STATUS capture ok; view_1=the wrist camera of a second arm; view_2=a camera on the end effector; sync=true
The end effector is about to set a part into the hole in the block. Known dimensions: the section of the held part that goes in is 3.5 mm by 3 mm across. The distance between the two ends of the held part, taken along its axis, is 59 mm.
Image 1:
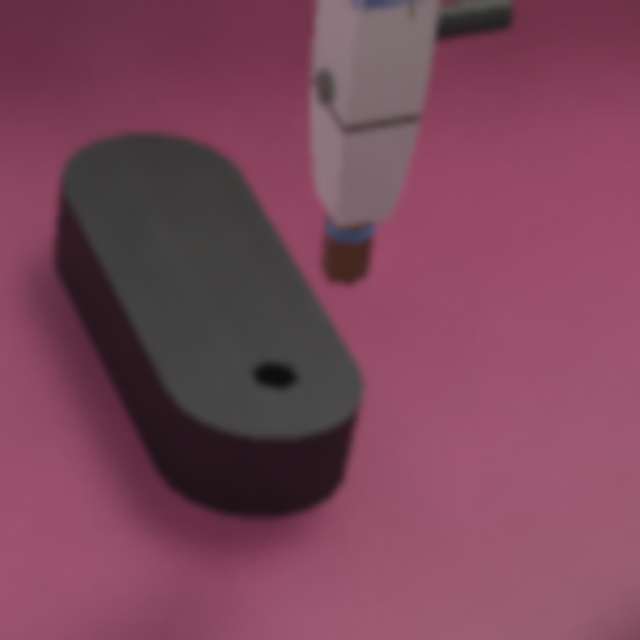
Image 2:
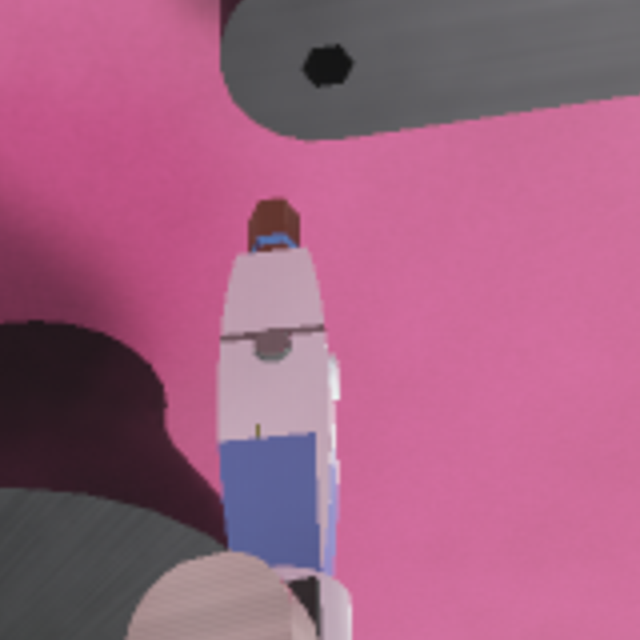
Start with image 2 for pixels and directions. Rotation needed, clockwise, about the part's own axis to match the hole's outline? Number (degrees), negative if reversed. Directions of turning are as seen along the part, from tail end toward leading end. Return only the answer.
-2

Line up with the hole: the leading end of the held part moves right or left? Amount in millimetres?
4.2 mm right

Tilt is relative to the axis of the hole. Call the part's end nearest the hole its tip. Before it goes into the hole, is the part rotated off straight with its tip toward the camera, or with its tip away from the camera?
It's rotated with its tip away from the camera.

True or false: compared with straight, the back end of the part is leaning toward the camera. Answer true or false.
true

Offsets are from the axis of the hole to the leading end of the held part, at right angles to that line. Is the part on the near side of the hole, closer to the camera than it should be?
No

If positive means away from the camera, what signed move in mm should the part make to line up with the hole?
-2.1 mm

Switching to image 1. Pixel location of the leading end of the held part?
[344, 272]

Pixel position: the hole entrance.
[275, 375]

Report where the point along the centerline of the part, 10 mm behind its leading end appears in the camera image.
[359, 147]

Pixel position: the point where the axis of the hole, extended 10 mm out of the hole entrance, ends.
[296, 261]

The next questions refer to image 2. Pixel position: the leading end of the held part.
[273, 215]

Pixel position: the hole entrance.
[327, 66]

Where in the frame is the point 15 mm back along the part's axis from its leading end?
[277, 378]

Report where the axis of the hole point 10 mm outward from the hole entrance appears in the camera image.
[333, 169]

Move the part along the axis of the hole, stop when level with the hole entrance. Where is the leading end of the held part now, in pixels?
[270, 96]

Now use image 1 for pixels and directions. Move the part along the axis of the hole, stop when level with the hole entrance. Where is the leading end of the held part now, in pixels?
[317, 407]

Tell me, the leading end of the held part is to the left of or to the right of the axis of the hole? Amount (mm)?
3.5 mm right
